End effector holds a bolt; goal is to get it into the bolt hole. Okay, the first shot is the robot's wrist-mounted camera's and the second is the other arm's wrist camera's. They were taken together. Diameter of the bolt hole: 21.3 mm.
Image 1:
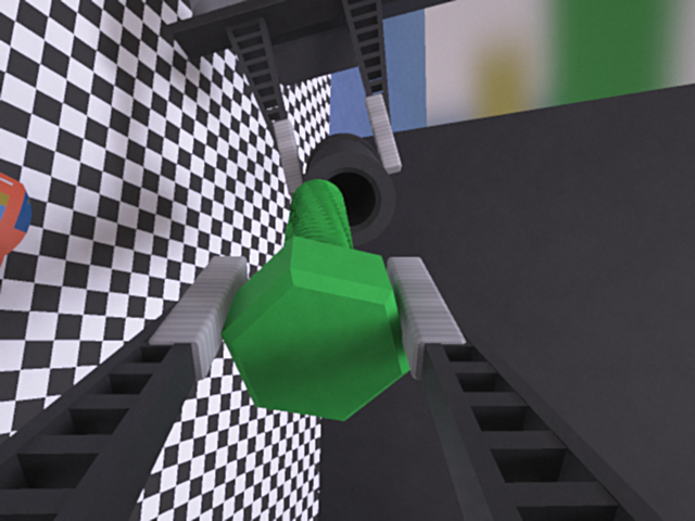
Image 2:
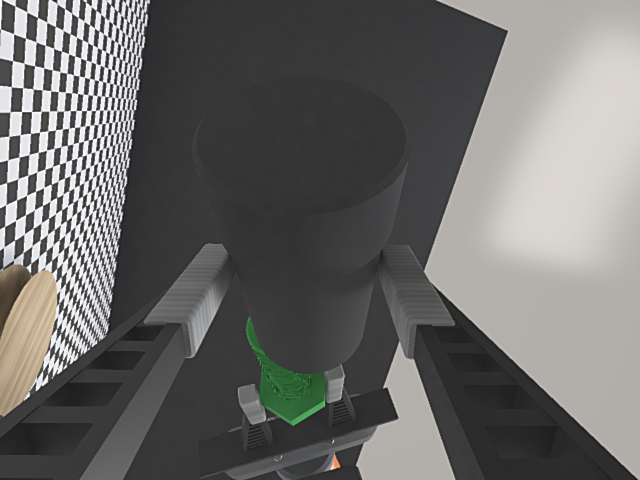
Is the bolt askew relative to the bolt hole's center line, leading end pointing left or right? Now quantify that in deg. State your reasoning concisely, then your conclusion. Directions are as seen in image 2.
Leading end at (275, 325)
50 mm back along its center line: (288, 367)
If it were straight, that would be at (285, 377)
The difference has a component of 3.7 px right
At about 2.33 px/mm, that's 3.7 / 2.33 = 1.6 mm
Its back end leans asin(1.6 / 50) = 2° that way, so its leading end points left
Answer: Left, 2 deg
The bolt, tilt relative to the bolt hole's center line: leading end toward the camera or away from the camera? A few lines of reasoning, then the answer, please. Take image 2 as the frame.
Leading end at (275, 325)
50 mm back along its center line: (288, 367)
If it were straight, that would be at (285, 377)
The difference has a component of 9.4 px away from the camera
At about 2.29 px/mm, that's 9.4 / 2.29 = 4.1 mm
Its back end leans asin(4.1 / 50) = 5° that way, so its leading end points toward the camera
Answer: Toward
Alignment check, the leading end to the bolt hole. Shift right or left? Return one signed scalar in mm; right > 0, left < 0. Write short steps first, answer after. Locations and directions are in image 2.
Leading end at (275, 325), bolt hole at (309, 319)
Gap along the axis ≈ 0.9 mm
Pushed straight in, it lands at (274, 324)
Its miss has a component of 35.1 px left
Scale that way ≈ 3.07 px/mm
Offset = 35.1 / 3.07 = 11.4 mm
Answer: 11.4
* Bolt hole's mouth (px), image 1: (347, 201)
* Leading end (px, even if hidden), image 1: (317, 204)
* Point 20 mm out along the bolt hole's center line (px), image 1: (349, 215)
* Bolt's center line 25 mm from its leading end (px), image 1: (317, 228)
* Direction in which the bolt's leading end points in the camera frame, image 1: [-0.07, -0.43, 0.90]
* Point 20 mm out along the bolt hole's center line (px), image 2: (310, 344)
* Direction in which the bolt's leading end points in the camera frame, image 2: [-0.02, -0.55, -0.83]
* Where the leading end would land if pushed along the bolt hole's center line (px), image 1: (317, 203)
